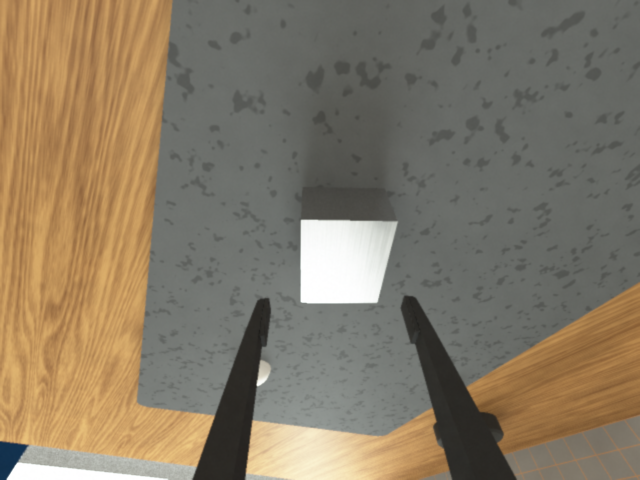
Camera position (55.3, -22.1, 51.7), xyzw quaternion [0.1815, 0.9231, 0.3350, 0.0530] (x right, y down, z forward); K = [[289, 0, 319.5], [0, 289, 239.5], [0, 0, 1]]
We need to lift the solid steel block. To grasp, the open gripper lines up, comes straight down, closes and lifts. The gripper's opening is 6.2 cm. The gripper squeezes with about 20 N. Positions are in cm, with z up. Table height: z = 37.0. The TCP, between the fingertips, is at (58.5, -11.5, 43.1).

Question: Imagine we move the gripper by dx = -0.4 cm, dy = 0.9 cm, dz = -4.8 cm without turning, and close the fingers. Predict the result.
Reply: It's held firmly, and lifts cleanly.
